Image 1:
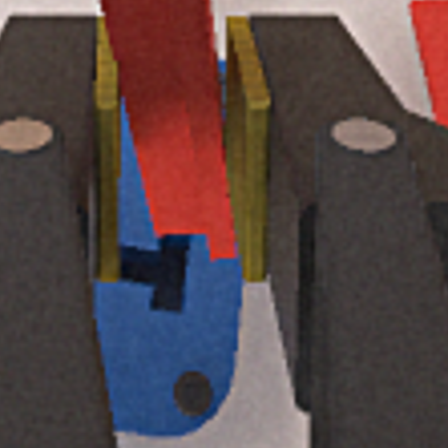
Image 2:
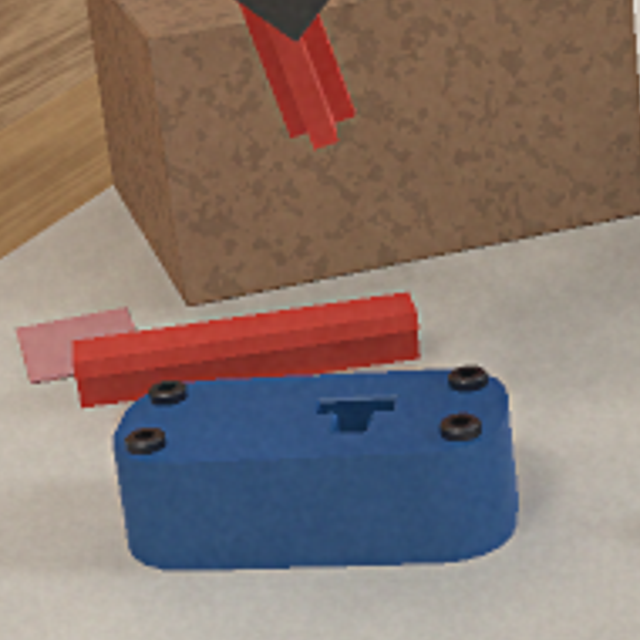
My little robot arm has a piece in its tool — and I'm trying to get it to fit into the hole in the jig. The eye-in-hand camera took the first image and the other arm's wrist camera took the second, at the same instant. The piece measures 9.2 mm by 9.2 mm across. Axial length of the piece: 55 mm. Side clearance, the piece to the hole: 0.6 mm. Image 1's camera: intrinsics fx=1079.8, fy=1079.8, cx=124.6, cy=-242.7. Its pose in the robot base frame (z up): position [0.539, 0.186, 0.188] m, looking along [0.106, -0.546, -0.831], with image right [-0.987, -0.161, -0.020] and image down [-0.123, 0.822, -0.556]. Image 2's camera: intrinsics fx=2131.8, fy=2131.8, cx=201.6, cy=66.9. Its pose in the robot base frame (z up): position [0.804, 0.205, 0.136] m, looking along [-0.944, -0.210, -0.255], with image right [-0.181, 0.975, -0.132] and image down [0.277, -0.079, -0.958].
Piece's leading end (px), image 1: (194, 219)
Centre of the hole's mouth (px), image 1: (150, 266)
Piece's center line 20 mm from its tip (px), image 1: (179, 136)
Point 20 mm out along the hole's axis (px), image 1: (150, 241)
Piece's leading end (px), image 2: (324, 132)
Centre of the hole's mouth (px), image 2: (353, 414)
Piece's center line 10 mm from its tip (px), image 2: (298, 65)
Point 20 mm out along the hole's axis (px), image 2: (335, 275)
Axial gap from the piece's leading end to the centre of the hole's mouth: 38.2 mm
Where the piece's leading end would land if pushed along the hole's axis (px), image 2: (357, 397)
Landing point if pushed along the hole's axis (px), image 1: (185, 272)

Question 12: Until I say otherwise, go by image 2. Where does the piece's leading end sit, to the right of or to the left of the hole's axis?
Right

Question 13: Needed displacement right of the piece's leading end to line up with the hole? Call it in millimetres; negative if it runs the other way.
-0.8

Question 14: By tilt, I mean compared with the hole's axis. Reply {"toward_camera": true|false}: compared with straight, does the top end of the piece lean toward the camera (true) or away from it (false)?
{"toward_camera": true}

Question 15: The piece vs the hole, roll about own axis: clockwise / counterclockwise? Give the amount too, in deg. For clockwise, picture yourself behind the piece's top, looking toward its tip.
Counterclockwise, 9°

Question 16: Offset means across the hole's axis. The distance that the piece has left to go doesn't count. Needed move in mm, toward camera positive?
5.2 mm

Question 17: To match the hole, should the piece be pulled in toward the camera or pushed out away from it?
Pulled in

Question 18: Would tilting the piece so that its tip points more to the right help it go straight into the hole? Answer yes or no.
no

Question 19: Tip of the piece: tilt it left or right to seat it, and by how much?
Left by 13°
